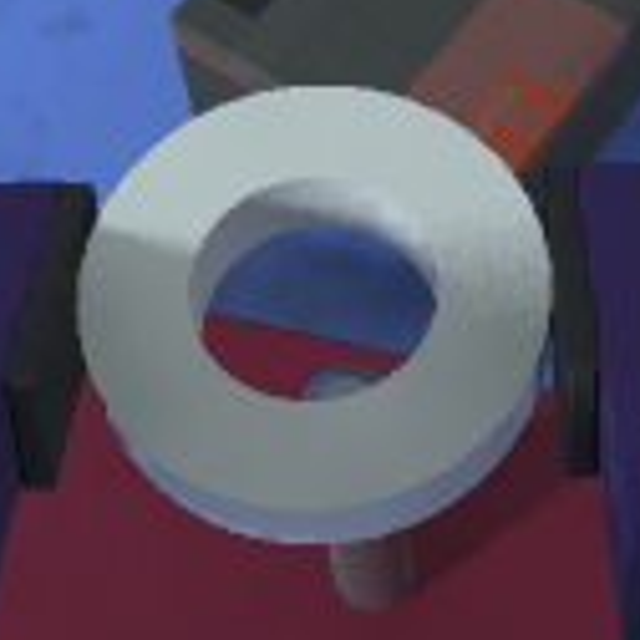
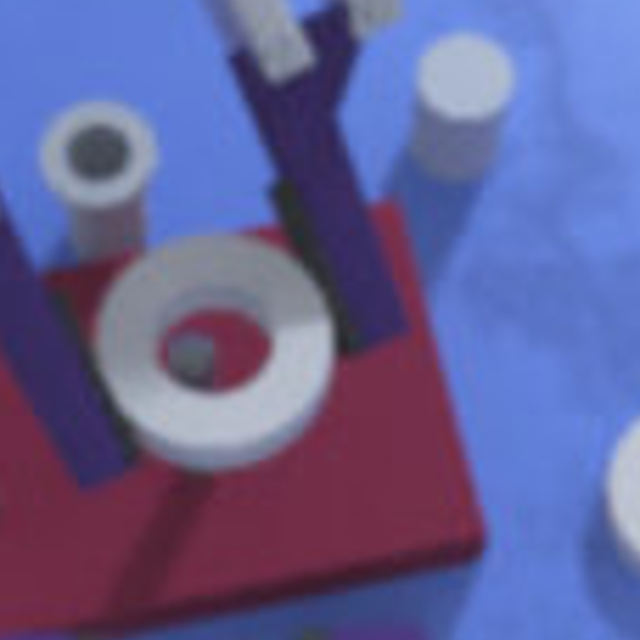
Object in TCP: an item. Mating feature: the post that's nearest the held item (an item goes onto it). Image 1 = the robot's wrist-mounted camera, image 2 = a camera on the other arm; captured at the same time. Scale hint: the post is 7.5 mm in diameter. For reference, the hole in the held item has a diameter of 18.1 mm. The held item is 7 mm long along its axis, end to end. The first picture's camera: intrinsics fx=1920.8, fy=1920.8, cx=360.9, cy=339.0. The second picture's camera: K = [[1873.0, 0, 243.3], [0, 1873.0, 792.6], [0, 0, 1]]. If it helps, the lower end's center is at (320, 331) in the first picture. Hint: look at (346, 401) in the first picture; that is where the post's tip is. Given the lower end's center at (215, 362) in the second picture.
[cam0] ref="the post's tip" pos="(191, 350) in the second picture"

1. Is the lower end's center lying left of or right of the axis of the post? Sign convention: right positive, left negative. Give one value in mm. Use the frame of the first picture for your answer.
-1.0

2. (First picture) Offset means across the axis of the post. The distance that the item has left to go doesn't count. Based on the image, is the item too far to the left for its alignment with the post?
Yes

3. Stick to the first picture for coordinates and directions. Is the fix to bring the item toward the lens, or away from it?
Toward the lens, 5.0 mm.
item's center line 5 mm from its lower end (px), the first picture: (315, 301)
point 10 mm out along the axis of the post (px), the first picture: (337, 345)
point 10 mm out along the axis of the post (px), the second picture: (188, 317)
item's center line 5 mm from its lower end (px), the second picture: (214, 346)
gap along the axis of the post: 2.5 mm
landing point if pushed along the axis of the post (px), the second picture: (216, 370)
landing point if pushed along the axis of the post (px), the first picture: (323, 345)

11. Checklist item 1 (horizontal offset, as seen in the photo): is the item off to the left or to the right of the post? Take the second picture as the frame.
Right

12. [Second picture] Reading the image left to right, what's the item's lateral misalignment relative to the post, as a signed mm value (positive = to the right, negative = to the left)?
+3.5 mm
